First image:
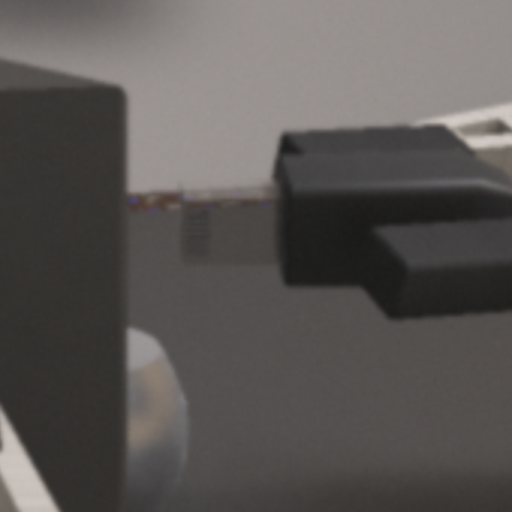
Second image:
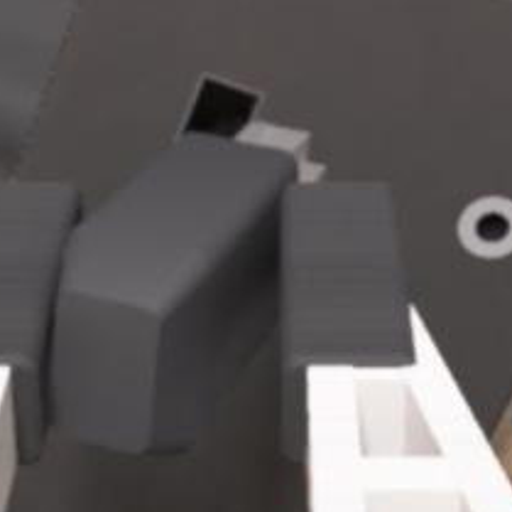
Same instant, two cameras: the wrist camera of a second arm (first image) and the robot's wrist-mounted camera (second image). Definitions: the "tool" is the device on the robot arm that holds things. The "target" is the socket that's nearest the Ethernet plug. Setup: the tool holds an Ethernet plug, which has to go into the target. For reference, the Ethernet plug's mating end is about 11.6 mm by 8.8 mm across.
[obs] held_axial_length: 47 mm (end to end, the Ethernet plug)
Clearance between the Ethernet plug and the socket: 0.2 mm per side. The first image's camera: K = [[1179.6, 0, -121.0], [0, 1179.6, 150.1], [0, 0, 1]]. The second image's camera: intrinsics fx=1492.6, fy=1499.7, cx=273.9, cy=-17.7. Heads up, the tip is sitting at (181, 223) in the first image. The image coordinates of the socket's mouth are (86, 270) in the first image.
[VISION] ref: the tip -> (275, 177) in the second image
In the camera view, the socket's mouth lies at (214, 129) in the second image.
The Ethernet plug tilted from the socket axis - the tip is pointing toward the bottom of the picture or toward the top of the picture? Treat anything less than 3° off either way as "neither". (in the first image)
neither

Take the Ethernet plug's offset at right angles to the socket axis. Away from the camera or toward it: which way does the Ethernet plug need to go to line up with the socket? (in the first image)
toward

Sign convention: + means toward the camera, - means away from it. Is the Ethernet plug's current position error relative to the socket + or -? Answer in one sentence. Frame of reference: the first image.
The error is -.

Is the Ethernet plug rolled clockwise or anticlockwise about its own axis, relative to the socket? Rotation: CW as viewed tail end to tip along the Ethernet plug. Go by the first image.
anticlockwise

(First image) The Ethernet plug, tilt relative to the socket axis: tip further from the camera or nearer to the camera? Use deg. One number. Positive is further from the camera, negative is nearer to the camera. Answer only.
+18

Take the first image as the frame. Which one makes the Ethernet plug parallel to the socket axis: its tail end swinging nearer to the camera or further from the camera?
further

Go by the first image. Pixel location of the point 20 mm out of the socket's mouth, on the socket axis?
(211, 263)

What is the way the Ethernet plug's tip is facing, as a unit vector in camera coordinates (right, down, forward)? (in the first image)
[-0.98, 0.03, 0.19]

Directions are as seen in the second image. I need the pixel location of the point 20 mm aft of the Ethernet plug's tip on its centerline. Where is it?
(215, 244)

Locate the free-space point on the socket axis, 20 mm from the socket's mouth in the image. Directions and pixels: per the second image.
(207, 212)

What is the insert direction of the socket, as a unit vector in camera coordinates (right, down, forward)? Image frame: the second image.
[0.00, -0.36, 0.93]

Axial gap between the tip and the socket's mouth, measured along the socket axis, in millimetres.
17.3 mm

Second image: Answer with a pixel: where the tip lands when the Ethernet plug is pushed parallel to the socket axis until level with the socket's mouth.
(275, 107)

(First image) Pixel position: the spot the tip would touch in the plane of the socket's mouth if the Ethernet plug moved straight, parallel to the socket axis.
(74, 228)

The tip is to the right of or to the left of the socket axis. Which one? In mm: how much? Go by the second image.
7.2 mm right

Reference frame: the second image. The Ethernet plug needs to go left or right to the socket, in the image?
Left

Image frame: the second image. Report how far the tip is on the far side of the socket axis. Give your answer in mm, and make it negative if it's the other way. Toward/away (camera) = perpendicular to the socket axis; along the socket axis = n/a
-3.2

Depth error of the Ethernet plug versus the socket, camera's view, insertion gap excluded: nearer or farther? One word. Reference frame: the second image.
nearer
